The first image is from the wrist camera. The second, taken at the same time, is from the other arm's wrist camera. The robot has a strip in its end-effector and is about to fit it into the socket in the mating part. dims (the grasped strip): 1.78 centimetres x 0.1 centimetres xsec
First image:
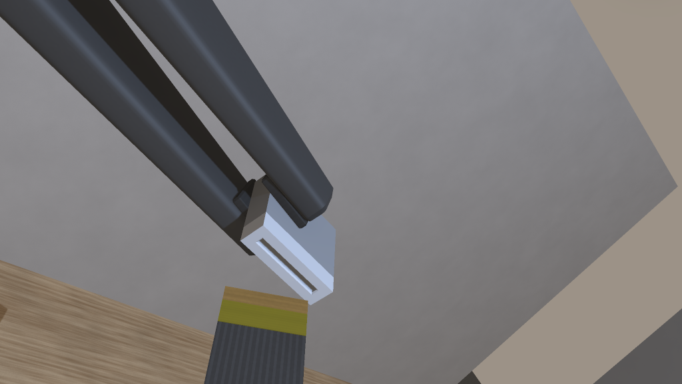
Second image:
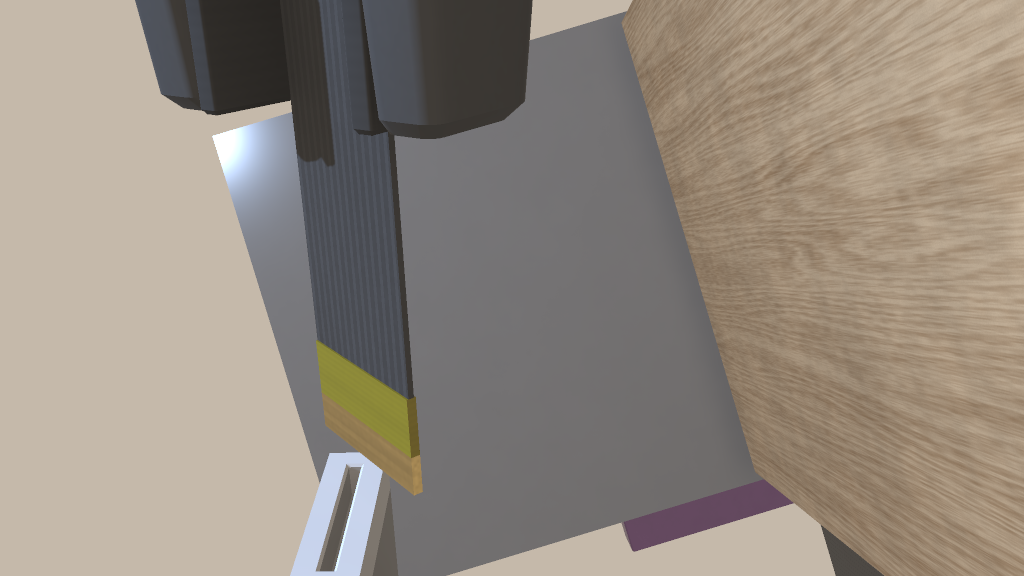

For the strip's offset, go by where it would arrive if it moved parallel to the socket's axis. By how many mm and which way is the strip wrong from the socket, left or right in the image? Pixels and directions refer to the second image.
4 mm right
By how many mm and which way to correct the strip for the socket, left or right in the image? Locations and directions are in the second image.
4 mm left
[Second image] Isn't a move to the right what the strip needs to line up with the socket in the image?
No
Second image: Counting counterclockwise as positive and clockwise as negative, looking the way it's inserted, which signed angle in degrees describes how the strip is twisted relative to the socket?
37.7°
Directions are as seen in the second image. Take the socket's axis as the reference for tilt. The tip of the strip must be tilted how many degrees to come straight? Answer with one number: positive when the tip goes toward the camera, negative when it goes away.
-1.7°
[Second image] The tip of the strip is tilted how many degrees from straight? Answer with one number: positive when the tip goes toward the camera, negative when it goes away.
+1.7°
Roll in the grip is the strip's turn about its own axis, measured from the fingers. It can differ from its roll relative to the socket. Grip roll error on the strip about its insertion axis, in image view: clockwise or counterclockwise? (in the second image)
clockwise
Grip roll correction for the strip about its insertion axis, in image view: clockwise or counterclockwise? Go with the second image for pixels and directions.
counterclockwise
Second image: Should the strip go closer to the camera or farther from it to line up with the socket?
Farther
